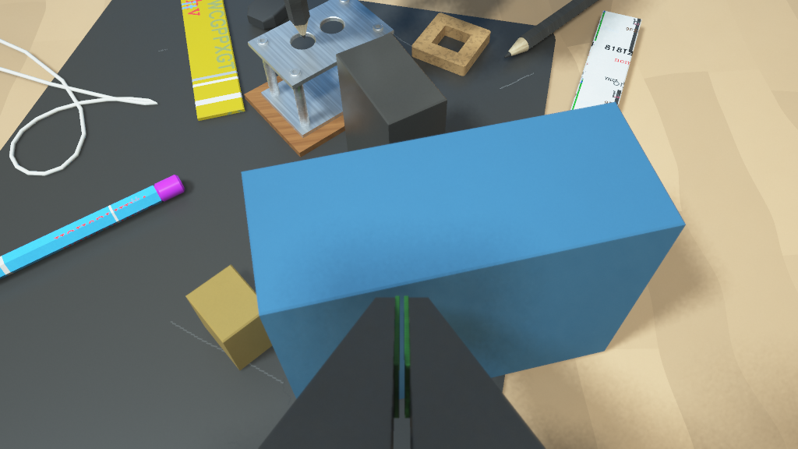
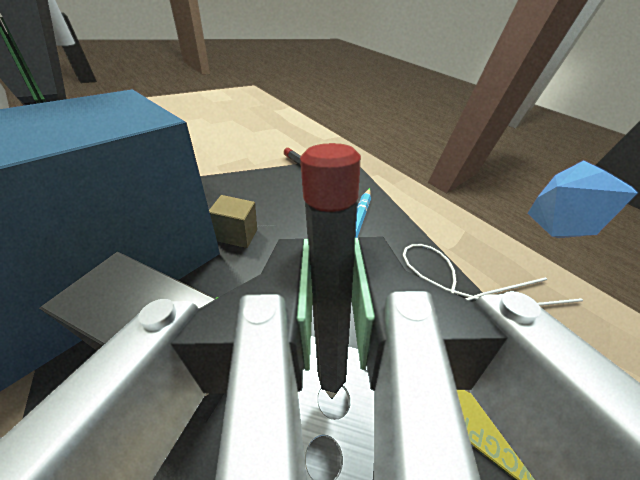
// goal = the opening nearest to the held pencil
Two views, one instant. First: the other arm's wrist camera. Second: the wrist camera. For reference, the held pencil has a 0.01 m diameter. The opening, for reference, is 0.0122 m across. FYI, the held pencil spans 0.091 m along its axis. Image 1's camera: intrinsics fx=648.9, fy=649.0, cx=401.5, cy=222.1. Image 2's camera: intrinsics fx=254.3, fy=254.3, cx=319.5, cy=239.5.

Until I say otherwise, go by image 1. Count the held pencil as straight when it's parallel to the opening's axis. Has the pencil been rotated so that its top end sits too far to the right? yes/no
no

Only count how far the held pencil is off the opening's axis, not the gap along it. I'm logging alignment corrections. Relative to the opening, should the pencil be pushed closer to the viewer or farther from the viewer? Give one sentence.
It should be pushed farther from the viewer.

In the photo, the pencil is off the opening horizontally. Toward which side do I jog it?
The left side

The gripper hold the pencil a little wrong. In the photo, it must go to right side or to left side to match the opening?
Left side

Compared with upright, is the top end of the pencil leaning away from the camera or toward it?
toward

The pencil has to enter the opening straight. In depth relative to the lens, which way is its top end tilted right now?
Toward the lens
